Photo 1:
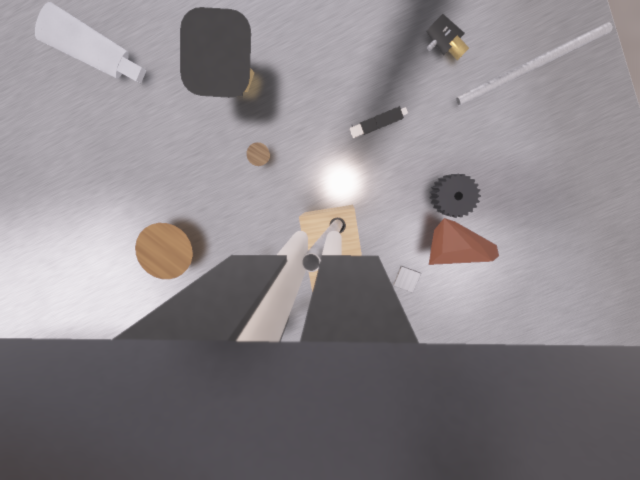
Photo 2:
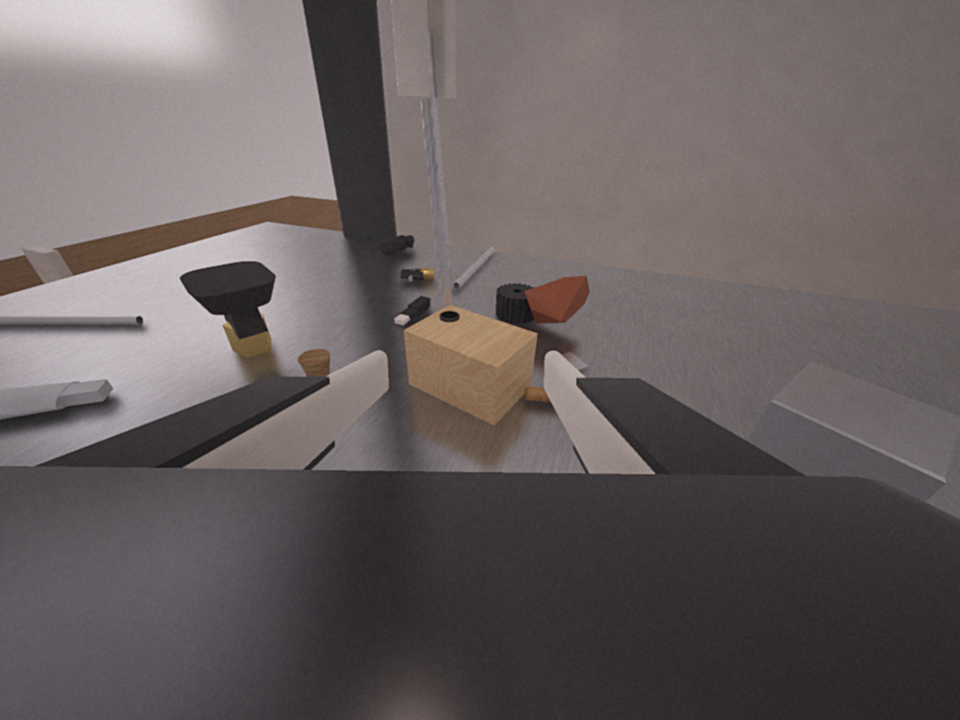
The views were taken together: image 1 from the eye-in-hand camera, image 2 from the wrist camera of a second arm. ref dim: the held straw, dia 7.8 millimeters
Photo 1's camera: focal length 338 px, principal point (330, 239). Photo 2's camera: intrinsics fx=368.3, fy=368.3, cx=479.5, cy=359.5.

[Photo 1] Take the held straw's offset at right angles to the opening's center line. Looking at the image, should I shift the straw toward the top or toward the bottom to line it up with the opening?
Shift it toward the bottom of the image.
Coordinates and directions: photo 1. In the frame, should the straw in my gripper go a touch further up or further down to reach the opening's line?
down
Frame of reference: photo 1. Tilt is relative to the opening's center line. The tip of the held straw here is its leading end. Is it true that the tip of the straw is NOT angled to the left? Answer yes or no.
yes
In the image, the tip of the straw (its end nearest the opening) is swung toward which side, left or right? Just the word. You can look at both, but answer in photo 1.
right
